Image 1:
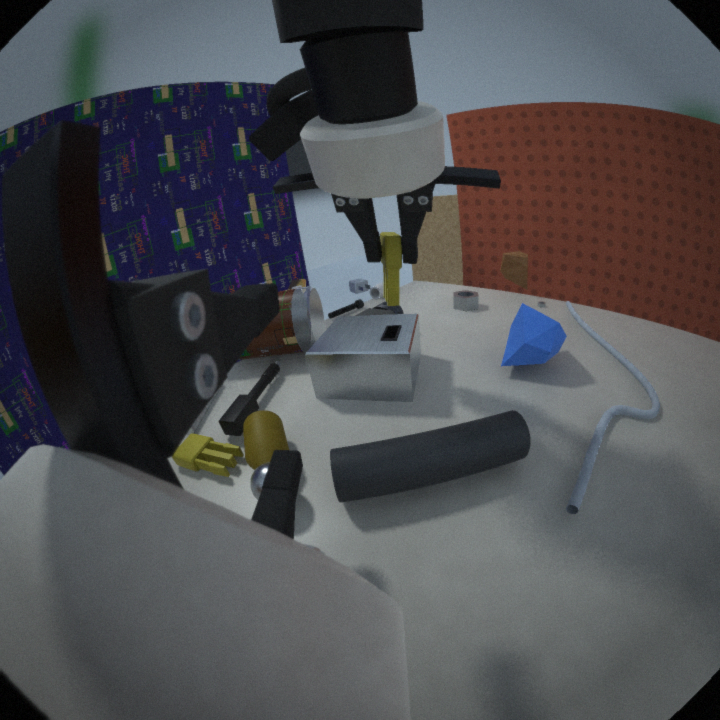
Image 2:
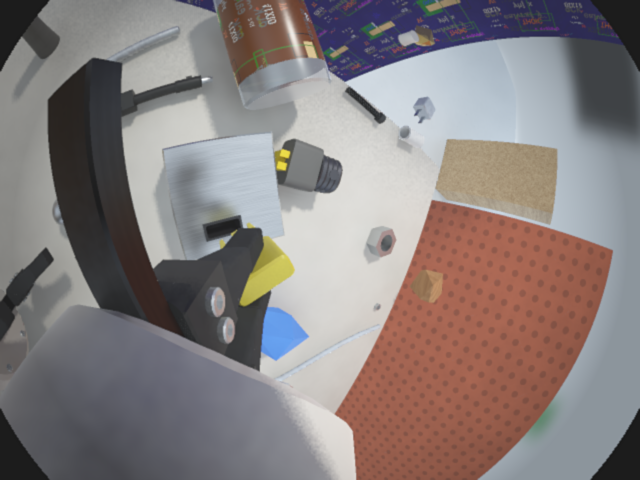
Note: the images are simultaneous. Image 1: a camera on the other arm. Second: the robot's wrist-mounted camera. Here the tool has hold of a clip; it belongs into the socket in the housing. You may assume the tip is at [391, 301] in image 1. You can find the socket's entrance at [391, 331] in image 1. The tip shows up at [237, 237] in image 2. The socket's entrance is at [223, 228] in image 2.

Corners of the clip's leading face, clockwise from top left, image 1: [383, 297], [394, 296], [399, 305], [387, 306]
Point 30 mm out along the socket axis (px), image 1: [387, 292]
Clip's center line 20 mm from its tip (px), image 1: [390, 274]
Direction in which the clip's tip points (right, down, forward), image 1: [0.05, 0.86, 0.51]
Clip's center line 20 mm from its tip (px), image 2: [245, 251]
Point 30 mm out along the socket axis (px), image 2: [231, 240]
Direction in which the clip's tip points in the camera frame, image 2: [-0.51, -0.36, 0.78]
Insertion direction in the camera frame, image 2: [-0.52, -0.26, 0.81]
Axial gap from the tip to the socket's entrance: 22.1 mm
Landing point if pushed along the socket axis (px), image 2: [230, 228]
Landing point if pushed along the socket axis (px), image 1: [394, 329]
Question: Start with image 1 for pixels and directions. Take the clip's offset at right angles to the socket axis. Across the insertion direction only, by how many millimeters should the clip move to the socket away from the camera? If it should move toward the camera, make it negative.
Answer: -4.3 mm
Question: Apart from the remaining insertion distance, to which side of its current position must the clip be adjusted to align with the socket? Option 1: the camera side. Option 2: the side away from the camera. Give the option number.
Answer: 1
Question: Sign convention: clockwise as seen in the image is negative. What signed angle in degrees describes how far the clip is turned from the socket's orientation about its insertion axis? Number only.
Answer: 19.0
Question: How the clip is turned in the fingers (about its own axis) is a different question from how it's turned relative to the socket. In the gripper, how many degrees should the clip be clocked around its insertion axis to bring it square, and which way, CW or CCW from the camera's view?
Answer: 20.1° CW
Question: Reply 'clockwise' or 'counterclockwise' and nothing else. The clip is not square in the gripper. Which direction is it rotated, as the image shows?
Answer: counterclockwise
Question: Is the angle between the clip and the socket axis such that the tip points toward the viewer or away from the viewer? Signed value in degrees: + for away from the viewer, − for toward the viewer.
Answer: 2.4
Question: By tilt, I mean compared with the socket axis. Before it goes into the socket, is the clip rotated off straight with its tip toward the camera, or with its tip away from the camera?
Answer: It's rotated with its tip away from the camera.
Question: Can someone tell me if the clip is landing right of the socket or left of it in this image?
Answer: It's landing right of it.
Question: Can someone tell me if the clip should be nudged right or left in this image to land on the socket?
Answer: It should be nudged left.
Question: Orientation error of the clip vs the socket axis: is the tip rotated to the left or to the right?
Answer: Left
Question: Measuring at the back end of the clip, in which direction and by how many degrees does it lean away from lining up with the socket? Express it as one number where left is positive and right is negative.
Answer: -5.5°
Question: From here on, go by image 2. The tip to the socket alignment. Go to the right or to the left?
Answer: Left
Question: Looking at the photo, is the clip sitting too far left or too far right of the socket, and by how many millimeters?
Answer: Too far right, 4.8 mm
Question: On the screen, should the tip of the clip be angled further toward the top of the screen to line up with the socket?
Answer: No
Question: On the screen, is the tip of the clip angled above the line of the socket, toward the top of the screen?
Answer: Yes
